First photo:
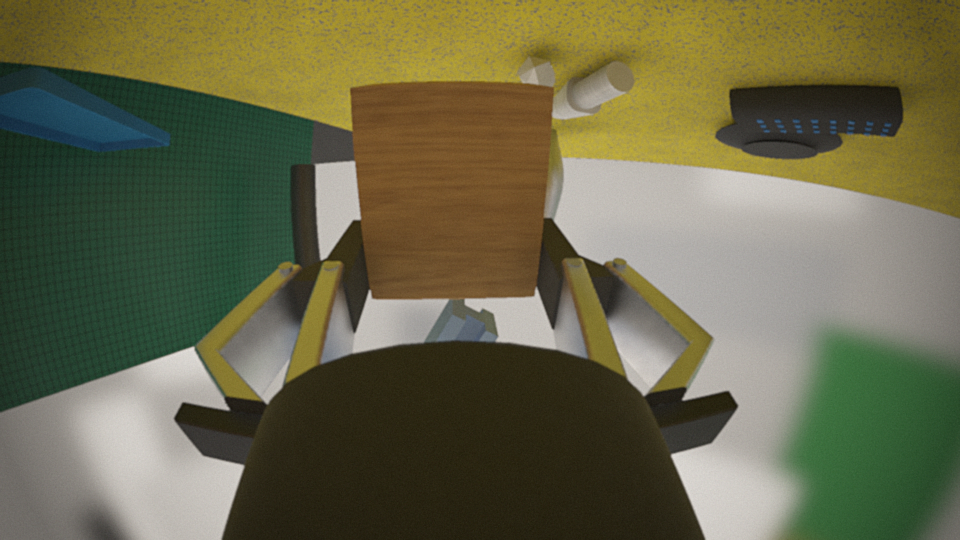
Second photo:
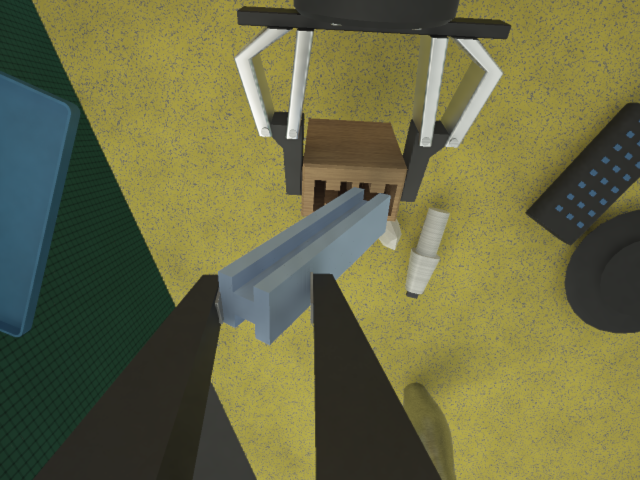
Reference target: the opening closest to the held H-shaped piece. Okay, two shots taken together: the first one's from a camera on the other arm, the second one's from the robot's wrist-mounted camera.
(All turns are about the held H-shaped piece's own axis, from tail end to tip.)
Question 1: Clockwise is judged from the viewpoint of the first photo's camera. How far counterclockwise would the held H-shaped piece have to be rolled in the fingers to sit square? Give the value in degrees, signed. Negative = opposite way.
-3
